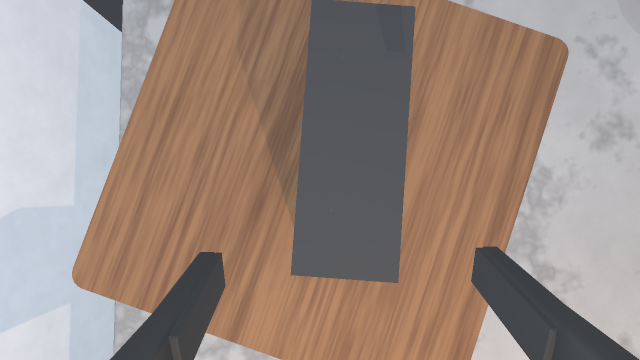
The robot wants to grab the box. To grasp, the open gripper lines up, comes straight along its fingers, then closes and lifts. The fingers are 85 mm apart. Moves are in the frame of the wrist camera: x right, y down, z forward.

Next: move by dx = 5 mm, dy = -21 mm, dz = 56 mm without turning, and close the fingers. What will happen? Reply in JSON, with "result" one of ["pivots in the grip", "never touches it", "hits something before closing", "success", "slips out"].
{"result": "success"}

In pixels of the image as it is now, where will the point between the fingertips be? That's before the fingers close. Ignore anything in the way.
[348, 196]

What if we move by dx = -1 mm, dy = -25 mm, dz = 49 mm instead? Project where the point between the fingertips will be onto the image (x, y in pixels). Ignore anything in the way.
[337, 189]

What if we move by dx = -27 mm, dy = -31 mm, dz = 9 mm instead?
[273, 175]

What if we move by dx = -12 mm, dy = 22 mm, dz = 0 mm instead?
[313, 332]

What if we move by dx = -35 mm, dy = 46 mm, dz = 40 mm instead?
[265, 343]
